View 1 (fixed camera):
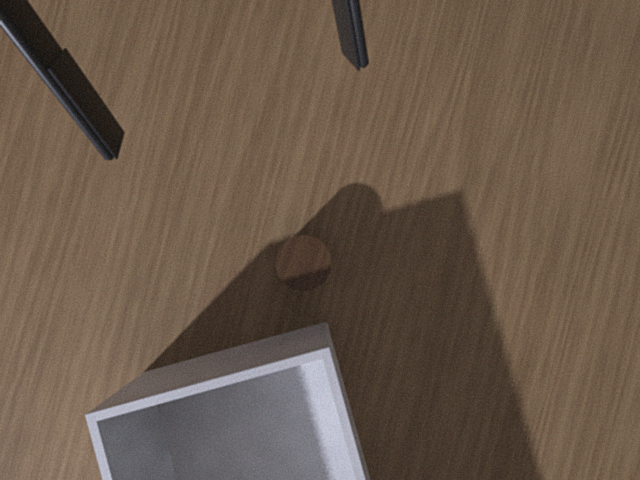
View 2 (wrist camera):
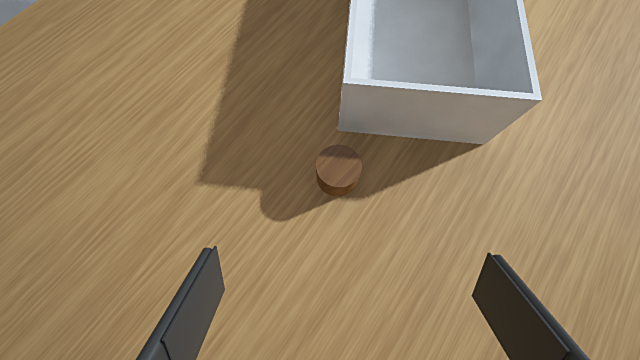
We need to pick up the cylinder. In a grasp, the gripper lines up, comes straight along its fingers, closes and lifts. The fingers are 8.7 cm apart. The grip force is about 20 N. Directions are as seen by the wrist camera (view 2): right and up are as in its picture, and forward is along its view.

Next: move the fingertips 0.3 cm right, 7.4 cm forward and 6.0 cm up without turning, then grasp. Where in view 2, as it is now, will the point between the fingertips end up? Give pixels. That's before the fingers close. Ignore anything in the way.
[341, 133]

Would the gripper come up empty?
Yes
